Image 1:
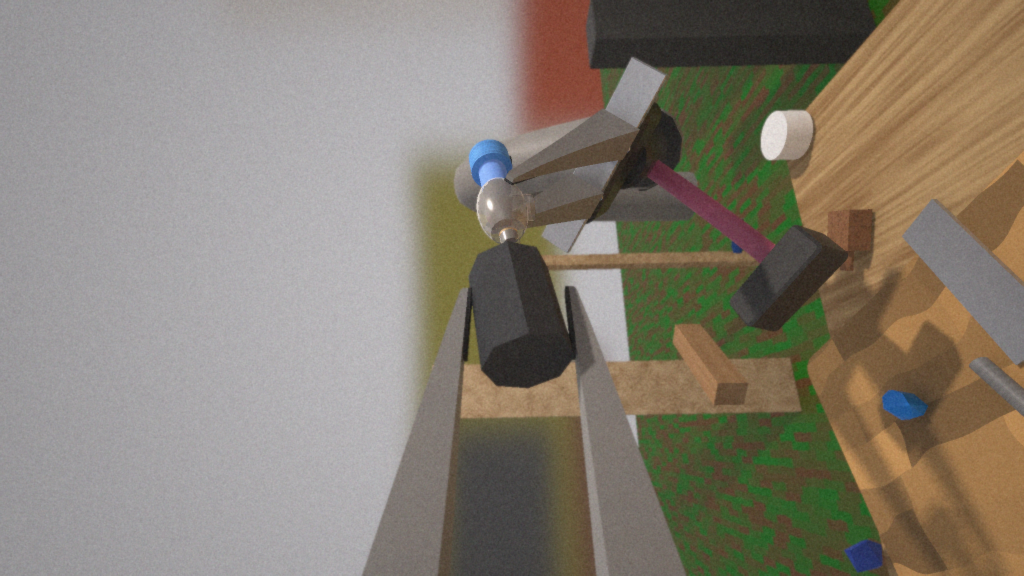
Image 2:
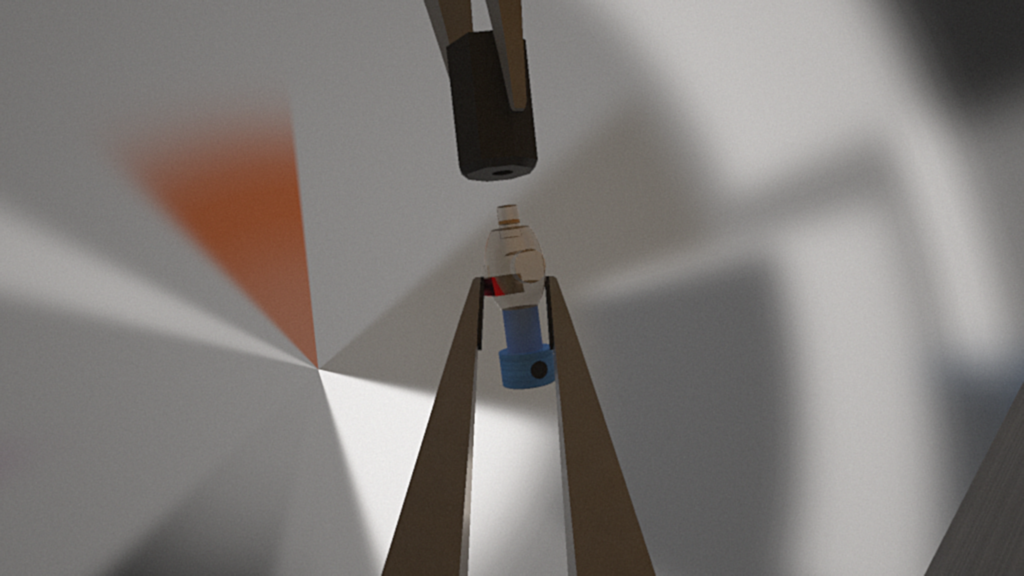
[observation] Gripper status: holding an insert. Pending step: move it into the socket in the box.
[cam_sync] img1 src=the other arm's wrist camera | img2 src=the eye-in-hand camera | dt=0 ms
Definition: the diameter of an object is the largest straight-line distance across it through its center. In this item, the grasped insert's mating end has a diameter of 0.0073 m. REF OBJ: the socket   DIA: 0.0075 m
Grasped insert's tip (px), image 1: (511, 244)
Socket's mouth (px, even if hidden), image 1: (511, 265)
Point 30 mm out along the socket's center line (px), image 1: (499, 214)
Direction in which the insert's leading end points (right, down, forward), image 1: [0.17, 0.73, -0.66]
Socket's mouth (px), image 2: (502, 172)
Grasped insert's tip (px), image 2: (506, 206)
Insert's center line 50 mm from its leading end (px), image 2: (525, 351)
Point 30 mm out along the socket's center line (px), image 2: (512, 260)
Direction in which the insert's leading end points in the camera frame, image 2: [-0.13, -0.99, -0.05]
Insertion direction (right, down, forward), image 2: [-0.10, -0.99, -0.03]
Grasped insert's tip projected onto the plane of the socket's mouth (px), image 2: (503, 171)
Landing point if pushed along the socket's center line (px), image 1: (516, 265)
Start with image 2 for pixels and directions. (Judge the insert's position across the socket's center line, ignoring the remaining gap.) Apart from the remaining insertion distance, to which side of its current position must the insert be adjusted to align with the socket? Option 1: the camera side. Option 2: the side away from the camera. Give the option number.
2
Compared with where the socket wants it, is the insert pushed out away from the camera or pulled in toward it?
Pulled in
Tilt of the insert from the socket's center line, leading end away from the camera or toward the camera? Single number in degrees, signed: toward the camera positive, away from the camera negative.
1
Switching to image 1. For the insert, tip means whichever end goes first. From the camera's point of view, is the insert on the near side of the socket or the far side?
The far side.
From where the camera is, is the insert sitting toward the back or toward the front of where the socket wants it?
back
